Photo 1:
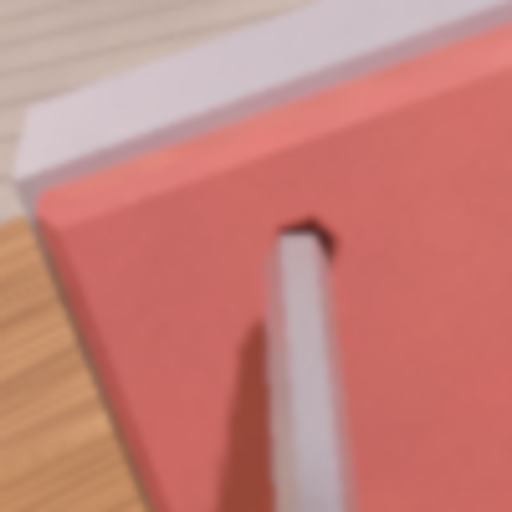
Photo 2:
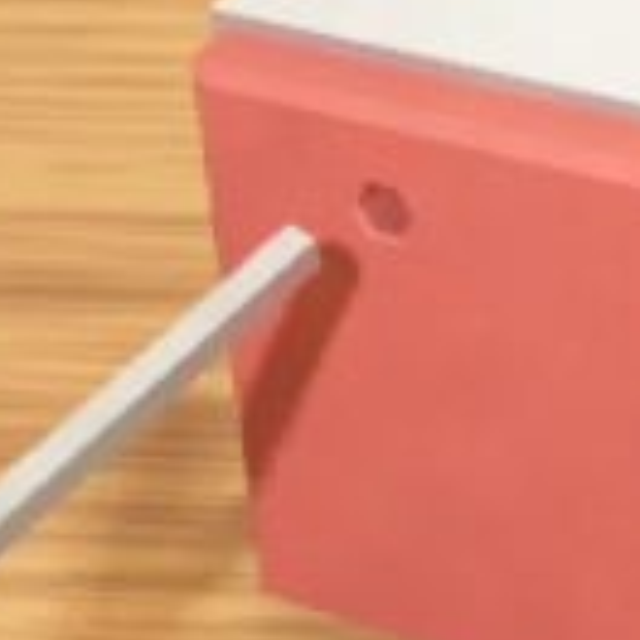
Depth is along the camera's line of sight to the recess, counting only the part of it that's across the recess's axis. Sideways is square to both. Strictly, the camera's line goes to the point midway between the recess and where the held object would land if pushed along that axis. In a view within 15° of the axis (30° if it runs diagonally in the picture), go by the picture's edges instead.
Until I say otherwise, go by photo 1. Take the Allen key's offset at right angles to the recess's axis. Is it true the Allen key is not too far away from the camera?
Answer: Yes
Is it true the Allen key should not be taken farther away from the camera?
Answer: No
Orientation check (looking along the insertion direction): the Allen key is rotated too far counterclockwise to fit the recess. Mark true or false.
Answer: False
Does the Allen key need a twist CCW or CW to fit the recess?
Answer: It needs a 20° twist CCW.
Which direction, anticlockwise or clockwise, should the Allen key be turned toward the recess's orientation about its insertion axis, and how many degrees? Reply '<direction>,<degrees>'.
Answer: anticlockwise,20
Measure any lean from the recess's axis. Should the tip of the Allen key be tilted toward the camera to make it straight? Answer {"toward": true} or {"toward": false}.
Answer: {"toward": false}
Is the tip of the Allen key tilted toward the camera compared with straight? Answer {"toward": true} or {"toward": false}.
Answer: {"toward": true}
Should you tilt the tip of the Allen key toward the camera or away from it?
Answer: away
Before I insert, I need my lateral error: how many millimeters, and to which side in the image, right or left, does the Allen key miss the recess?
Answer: 0.7 mm, left
